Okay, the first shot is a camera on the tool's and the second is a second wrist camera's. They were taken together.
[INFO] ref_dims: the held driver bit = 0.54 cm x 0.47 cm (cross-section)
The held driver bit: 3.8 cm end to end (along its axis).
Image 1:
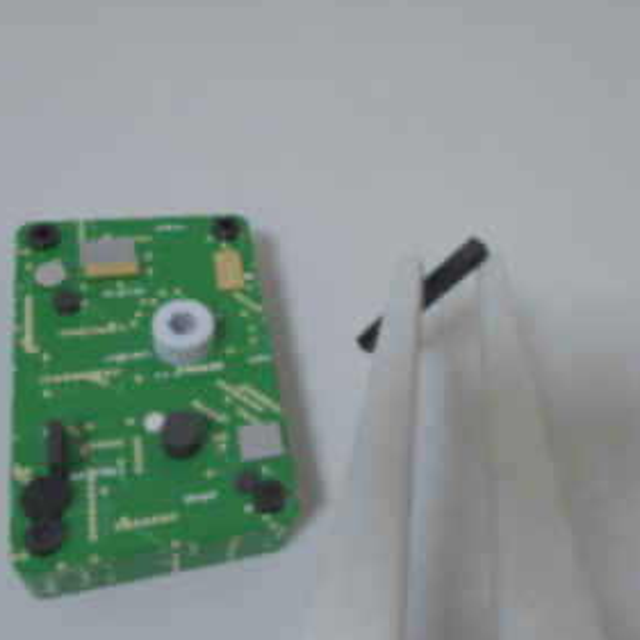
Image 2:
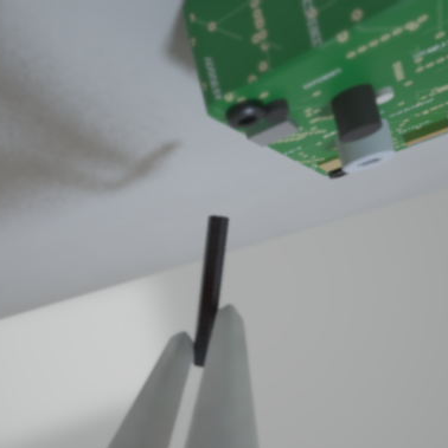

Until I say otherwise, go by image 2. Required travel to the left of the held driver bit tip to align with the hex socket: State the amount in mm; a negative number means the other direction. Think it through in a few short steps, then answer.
Tip at (218, 216), hex socket at (368, 163)
Gap along the axis ≈ 1.9 mm
Pushed straight in, it lands at (216, 208)
Its miss has a component of 158.0 px to the left
Scale that way ≈ 4.35 px/mm
Offset = 158.0 / 4.35 = 36.3 mm
Answer: -36.3

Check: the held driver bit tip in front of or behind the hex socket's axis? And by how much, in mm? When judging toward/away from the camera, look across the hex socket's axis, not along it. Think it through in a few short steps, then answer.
Image 2: tip at (218, 216), hex socket at (368, 163)
Image 1: tip at (366, 343), hex socket at (183, 322)
Let g be the gap along the axis, d the offset away from image 2's camera, and s the offset to the right in image 2
s ≈ -36.3 mm
In image 2 it looks 0.6 mm out along the axis: 0.98 g + 0.2 d + 0.04 s = 0.6
In image 1 it looks -5.5 mm out along the axis: 0.54 g + 0.82 d + 0.19 s = -5.5
Solving: g = 2.0 mm, d = 0.4 mm
Answer: Behind, 0.4 mm

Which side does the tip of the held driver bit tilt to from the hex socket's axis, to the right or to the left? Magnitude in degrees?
Right, 22 degrees

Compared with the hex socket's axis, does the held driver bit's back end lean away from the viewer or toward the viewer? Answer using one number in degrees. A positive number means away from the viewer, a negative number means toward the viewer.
1

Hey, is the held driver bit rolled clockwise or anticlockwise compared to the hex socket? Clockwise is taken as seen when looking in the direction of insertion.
Clockwise

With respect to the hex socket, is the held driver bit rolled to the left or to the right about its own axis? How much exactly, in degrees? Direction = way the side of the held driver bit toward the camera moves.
Right, 16 degrees
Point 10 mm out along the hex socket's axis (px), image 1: (182, 293)
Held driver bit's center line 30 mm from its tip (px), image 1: (452, 270)
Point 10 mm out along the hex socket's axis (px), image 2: (379, 206)
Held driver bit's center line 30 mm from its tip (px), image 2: (205, 335)
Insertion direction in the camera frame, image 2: [-0.24, -0.97, -0.01]
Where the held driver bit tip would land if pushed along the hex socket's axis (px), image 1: (364, 348)
